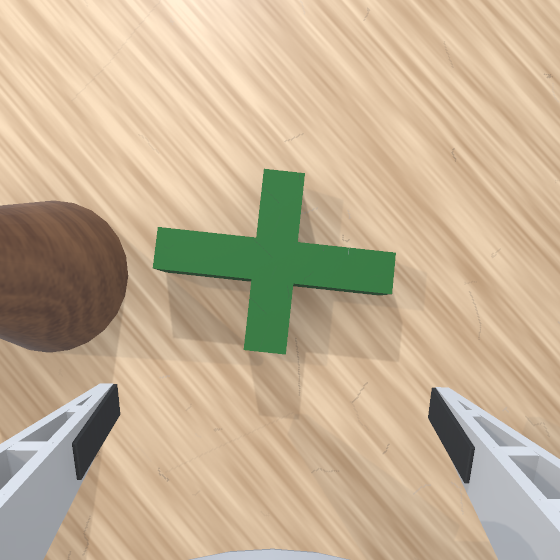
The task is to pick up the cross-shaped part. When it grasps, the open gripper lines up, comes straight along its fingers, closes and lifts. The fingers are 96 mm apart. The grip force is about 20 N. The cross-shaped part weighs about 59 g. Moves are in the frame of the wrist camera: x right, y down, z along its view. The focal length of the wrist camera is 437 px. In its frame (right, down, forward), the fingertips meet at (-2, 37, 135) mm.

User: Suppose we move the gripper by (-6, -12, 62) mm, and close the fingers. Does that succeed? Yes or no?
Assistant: Yes
